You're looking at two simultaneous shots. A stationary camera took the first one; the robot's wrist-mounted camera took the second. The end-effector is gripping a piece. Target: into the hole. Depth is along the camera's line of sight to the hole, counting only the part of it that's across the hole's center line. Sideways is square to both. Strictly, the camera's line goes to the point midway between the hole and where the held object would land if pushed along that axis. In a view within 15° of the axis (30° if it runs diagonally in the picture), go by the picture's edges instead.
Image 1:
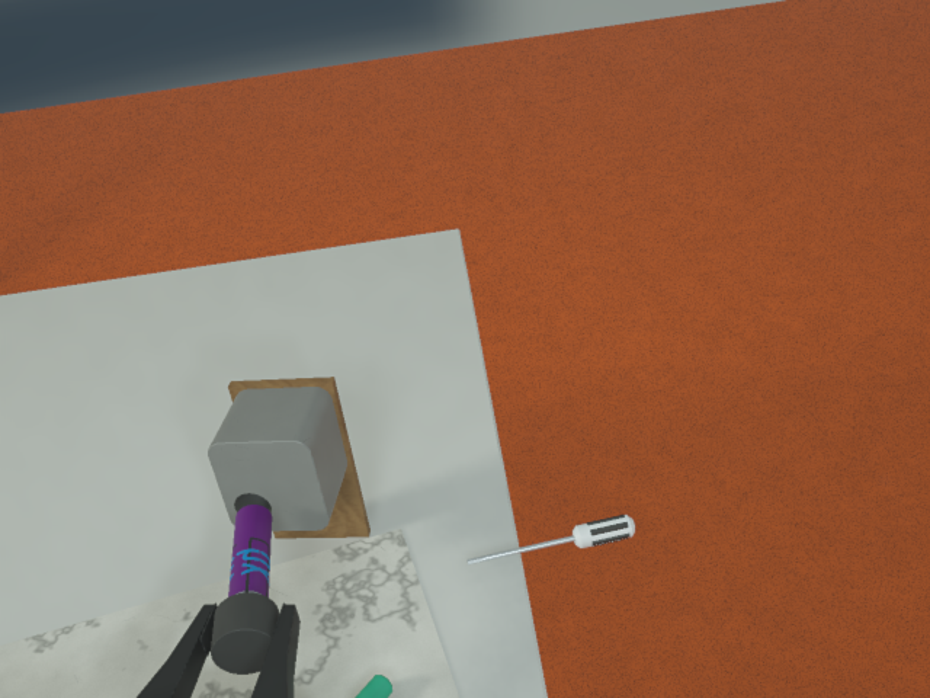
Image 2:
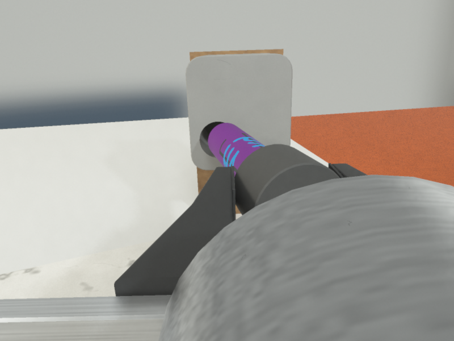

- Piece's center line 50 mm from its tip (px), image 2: (250, 164)
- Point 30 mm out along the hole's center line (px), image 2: (216, 153)
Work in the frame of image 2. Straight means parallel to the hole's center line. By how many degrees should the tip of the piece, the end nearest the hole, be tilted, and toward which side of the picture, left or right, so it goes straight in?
14° to the right
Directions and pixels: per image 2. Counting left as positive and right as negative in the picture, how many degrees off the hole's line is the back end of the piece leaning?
-14°
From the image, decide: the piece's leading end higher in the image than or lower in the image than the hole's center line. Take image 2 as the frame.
Higher
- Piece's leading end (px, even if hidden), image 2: (224, 139)
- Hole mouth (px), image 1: (253, 507)
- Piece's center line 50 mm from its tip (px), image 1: (249, 575)
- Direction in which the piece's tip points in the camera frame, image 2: [-0.25, -0.31, 0.92]
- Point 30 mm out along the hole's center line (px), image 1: (238, 542)
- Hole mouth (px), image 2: (218, 140)
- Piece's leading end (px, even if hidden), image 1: (254, 516)
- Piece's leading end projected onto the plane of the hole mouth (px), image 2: (225, 136)
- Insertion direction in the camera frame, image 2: [0.00, -0.33, 0.95]
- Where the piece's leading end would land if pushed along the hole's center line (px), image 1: (259, 504)
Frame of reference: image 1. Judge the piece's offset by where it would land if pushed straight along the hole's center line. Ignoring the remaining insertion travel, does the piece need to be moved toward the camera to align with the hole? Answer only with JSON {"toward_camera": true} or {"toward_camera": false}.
{"toward_camera": false}
